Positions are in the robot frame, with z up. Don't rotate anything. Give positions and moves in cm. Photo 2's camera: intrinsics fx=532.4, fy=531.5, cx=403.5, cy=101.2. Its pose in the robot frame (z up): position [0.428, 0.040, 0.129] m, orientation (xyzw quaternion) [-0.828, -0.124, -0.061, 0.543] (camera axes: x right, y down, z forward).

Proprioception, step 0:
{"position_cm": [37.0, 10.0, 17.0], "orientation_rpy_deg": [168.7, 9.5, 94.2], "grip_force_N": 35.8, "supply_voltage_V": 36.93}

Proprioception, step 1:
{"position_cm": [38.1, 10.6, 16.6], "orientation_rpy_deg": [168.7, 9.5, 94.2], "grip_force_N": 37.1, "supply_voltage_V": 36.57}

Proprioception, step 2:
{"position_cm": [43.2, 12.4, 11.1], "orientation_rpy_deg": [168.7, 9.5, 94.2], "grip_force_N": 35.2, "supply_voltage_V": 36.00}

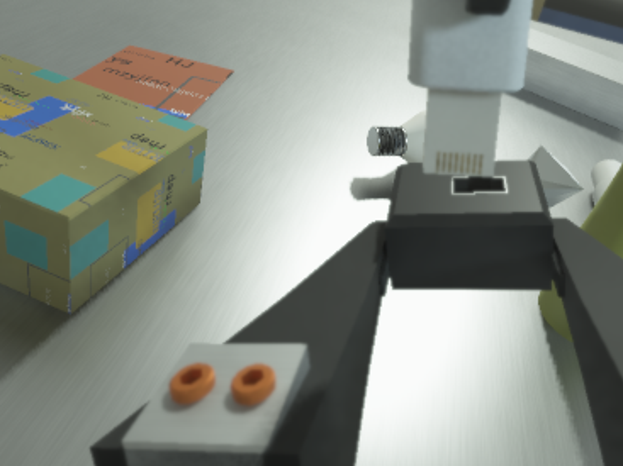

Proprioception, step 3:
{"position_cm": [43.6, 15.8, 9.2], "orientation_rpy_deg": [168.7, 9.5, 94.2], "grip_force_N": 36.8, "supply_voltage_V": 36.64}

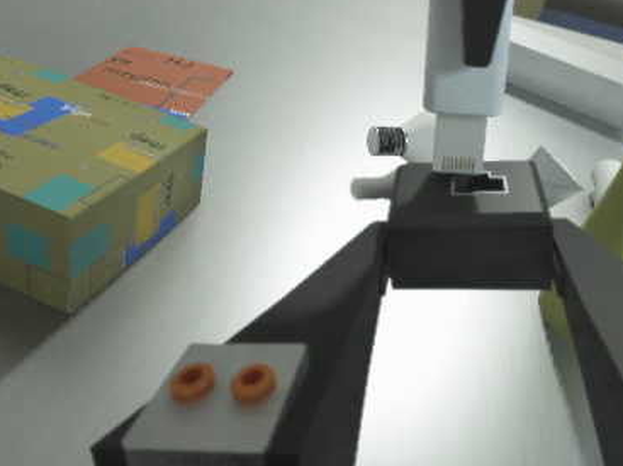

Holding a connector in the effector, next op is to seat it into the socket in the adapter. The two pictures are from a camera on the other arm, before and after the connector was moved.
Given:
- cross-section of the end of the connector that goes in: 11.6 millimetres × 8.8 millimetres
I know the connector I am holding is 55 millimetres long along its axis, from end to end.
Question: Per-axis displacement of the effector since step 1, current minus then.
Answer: [5.5, 5.2, -7.4]
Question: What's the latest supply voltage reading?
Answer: 36.64 V
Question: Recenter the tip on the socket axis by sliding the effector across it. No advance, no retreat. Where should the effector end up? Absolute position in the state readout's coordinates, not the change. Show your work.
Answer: Now at [43.6, 15.8, 9.2]
Move by [0.5, -0.6, 0.2]
x: 43.6 + 0.5 = 44.1
y: 15.8 - 0.6 = 15.2
z: 9.2 + 0.2 = 9.4
Answer: [44.1, 15.2, 9.4]
